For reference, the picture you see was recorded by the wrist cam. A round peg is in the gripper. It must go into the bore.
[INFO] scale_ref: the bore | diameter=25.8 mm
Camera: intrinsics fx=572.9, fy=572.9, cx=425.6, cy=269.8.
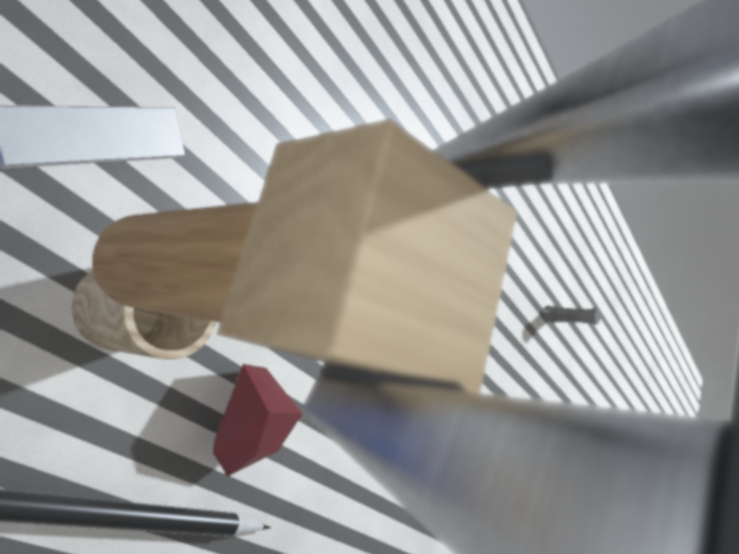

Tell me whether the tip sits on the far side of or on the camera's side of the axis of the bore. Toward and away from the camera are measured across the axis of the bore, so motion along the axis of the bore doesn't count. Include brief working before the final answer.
Tip at [143, 261], bore at [174, 309]
Gap along the axis ≈ 17.5 mm
Pushed straight in, it lands at [114, 262]
Its miss has a component of 61.5 px towards the camera
Scale that way ≈ 3.34 px/mm
Offset = 61.5 / 3.34 = 18.4 mm
So: camera's side
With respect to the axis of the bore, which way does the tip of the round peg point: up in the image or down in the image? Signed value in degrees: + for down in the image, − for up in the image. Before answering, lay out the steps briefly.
Tip at [143, 261]
50 mm back along its center line: [240, 264]
If it were straight, that would be at [255, 256]
The difference has a component of 8.7 px down in the image
At about 4.7 px/mm, that's 8.7 / 4.7 = 1.9 mm
Its back end leans asin(1.9 / 50) = 2° that way, so its tip points up in the image
So: -2
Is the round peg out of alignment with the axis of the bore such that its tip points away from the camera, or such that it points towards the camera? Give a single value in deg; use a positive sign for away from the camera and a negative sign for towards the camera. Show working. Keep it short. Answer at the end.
Tip at [143, 261]
50 mm back along its center line: [240, 264]
If it were straight, that would be at [255, 256]
The difference has a component of 14.1 px towards the camera
At about 4.07 px/mm, that's 14.1 / 4.07 = 3.5 mm
Its back end leans asin(3.5 / 50) = 4° that way, so its tip points away from the camera
So: 4
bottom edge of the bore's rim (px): [173, 351]
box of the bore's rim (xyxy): [133, 268, 212, 350]
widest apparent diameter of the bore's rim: 83 px
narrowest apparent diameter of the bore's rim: 78 px
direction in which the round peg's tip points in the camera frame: [-0.74, -0.02, 0.67]
